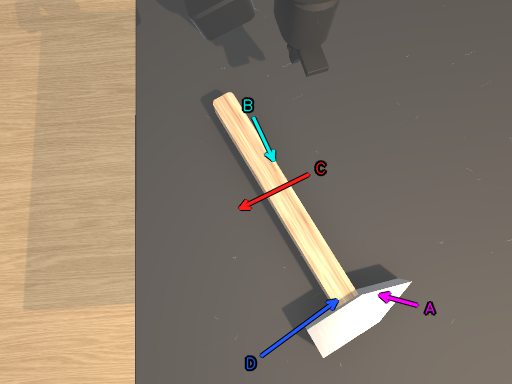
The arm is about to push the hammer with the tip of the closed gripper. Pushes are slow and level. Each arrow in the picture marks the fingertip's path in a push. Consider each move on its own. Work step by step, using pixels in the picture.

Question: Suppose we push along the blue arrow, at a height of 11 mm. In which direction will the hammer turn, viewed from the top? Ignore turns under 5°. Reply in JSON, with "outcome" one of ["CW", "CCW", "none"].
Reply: Center of mass: (340, 298)
Path: (261, 355) to (336, 300)
The line of the push goes through the center of mass.
That leaves almost no lever to turn it.
Answer: {"outcome": "none"}

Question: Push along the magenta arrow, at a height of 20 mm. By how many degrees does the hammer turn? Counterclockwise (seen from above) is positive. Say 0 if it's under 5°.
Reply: Center of mass: (340, 298)
Path: (416, 305) to (380, 295)
Looking along the push, its line passes 12 mm right of the center of mass.
Pushing on the right turns it counterclockwise.
Answer: 13

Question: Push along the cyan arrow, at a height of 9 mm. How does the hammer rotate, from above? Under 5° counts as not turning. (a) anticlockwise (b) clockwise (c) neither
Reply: Center of mass: (340, 298)
Path: (253, 118) to (273, 159)
Looking along the push, its line passes 1 mm right of the center of mass.
That leaves almost no lever to turn it.
Answer: c
